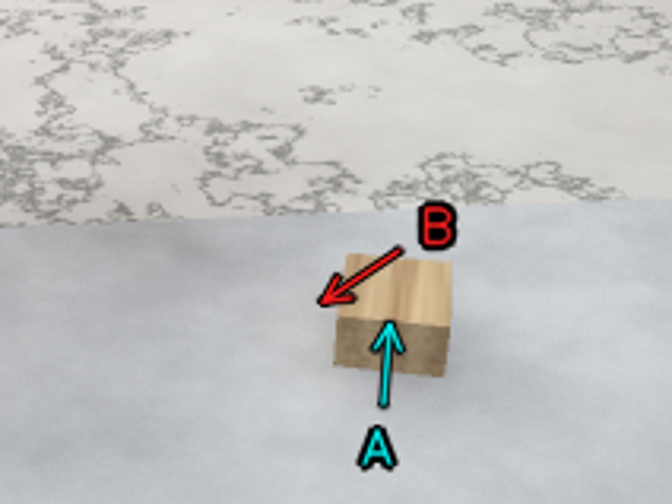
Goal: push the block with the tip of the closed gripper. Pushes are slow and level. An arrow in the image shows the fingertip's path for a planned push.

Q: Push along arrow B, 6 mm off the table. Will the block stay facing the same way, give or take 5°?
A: No.
